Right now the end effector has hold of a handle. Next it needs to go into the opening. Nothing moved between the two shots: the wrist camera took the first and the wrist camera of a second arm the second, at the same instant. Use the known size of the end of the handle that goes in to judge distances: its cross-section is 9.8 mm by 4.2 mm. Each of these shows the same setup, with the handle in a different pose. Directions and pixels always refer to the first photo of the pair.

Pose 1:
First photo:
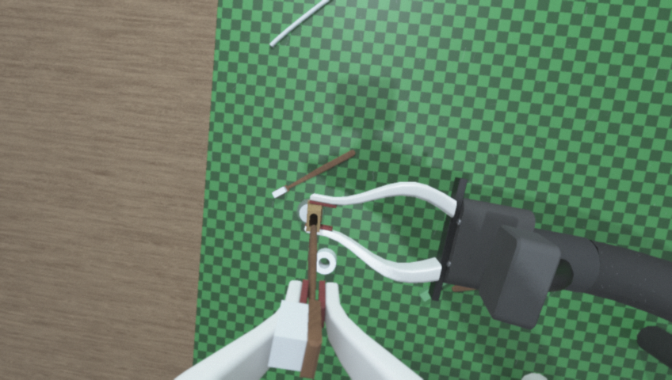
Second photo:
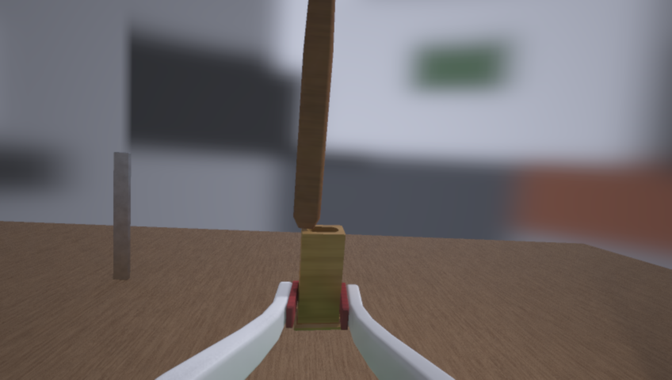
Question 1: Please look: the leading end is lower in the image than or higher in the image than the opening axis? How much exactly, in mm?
6.4 mm lower
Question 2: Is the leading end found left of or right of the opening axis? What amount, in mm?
0.2 mm left
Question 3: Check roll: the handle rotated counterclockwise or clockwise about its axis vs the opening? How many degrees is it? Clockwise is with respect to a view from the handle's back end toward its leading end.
7.6° clockwise
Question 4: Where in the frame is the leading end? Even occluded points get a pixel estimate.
(313, 230)
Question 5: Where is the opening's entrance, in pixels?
(313, 221)

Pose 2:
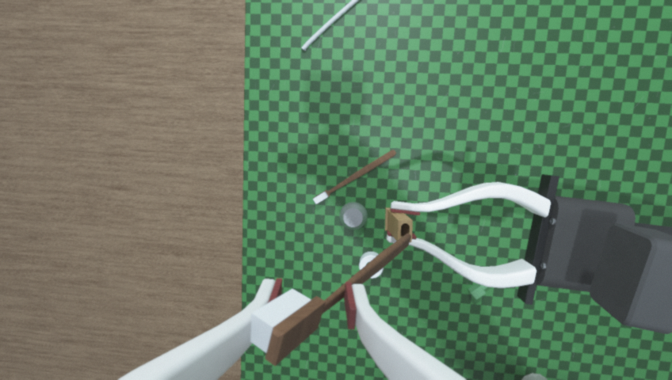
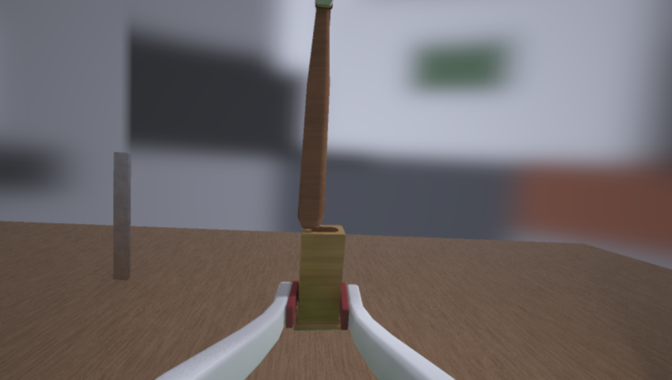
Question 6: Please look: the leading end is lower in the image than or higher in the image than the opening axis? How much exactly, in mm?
5.0 mm lower
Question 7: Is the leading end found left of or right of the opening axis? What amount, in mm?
2.3 mm right
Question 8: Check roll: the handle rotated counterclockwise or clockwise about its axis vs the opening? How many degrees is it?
16.0° clockwise
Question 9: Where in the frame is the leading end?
(408, 238)
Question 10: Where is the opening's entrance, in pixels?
(405, 231)
